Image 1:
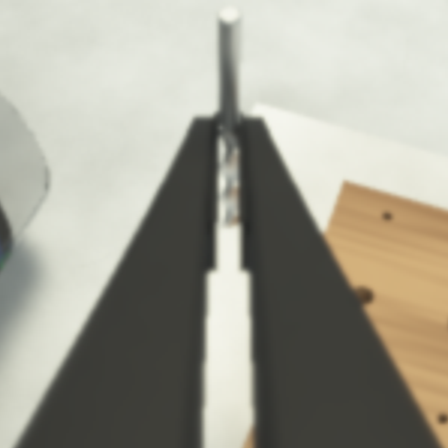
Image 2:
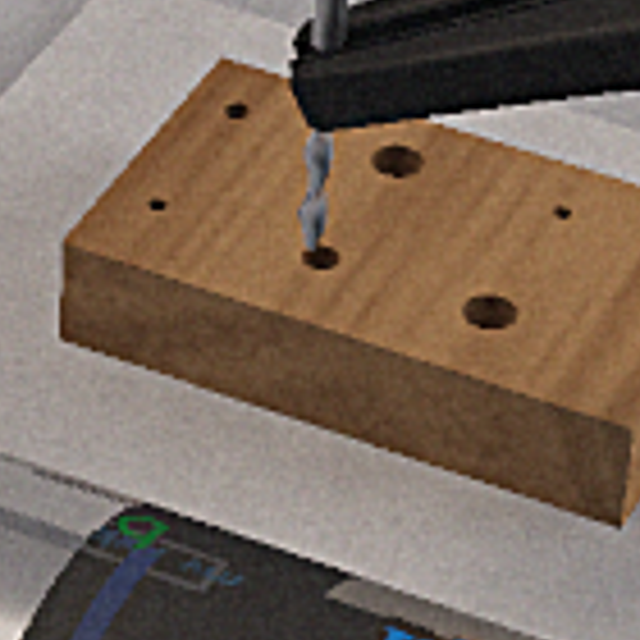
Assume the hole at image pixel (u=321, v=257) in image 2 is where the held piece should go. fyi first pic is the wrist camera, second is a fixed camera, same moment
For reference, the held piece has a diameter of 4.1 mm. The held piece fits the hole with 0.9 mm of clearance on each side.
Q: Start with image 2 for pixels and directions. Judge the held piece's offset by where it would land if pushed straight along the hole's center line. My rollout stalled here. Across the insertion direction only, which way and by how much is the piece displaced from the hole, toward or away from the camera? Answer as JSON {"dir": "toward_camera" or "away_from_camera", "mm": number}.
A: {"dir": "toward_camera", "mm": 34}

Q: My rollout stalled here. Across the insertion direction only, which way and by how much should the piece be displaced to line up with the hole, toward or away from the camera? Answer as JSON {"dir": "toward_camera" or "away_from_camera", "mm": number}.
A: {"dir": "away_from_camera", "mm": 34}

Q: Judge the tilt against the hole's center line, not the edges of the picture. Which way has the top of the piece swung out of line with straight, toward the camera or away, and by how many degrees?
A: Toward the camera, 2°

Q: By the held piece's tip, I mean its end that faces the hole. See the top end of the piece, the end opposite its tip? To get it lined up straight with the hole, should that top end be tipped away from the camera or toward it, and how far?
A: Away from the camera, 2 degrees.

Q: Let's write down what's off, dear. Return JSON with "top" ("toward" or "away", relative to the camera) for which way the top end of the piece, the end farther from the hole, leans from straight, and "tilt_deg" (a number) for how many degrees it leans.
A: {"top": "toward", "tilt_deg": 2}

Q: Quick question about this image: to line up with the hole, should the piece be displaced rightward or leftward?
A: It should be displaced rightward.
